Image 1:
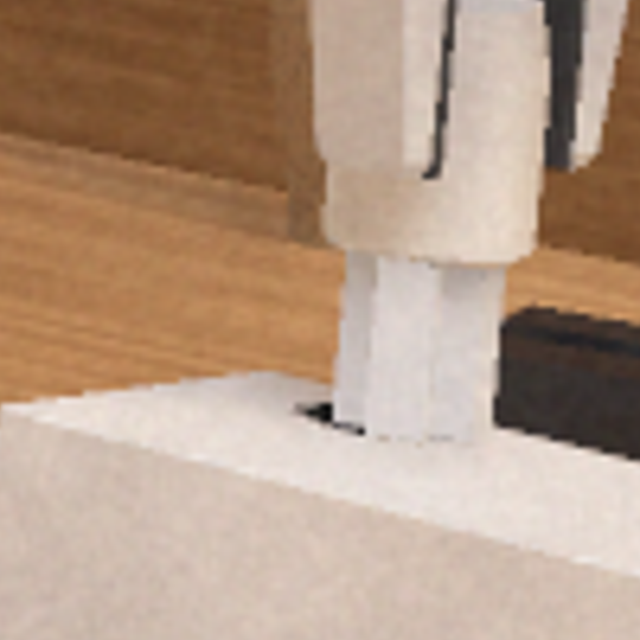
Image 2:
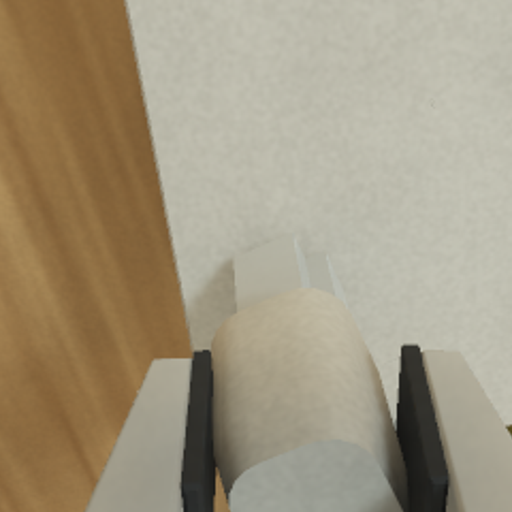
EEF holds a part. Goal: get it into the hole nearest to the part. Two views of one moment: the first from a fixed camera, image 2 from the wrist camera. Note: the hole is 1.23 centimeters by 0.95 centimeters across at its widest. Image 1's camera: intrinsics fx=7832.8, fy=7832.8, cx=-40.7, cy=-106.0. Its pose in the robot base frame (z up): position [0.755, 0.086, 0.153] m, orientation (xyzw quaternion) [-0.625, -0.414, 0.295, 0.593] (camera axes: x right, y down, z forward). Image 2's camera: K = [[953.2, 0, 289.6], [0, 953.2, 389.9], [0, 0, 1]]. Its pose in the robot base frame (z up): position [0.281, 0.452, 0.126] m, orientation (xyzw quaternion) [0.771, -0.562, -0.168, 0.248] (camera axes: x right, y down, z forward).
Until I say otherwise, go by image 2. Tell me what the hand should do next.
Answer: Tilt the part's rear end 3 deg to the left, pivoting on its tip. Twist it 18 deg clockwise, as seen from its rear end. Shift the part 1 mm to the left and 5 mm further from the camera. Then guide it straight in.
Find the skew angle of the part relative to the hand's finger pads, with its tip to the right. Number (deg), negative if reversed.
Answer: -3
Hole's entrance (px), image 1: x=372, y=421
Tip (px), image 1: x=411, y=426
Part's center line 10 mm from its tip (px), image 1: x=422, y=306
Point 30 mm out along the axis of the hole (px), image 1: x=419, y=59
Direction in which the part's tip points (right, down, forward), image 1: [-0.08, 0.98, 0.16]
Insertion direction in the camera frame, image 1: [-0.12, 0.98, 0.12]
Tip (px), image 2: x=285, y=288
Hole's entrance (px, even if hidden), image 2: x=277, y=324
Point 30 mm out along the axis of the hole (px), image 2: x=281, y=510
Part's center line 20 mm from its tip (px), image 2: x=302, y=398
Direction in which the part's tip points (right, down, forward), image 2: [-0.08, -0.57, 0.82]
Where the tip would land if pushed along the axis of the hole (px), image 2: x=285, y=285
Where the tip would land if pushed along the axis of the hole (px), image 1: x=410, y=434
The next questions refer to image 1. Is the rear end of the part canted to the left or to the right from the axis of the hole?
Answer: Left
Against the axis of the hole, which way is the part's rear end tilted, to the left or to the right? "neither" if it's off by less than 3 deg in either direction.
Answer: neither
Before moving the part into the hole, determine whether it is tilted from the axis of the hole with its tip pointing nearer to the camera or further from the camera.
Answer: Further
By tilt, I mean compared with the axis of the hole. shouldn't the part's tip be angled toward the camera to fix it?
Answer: yes
